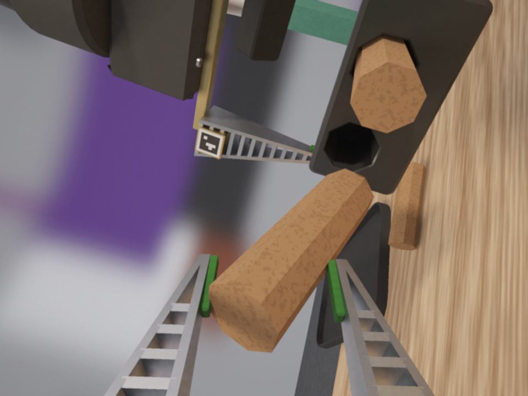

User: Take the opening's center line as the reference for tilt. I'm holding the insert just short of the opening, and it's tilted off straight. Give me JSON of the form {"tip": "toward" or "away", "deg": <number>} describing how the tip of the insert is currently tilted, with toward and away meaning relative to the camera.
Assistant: {"tip": "away", "deg": 5}
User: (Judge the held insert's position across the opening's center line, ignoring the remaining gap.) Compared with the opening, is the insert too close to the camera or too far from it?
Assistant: Too far
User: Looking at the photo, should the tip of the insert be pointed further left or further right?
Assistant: It should be pointed further left.
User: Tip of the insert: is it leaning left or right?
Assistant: Right.
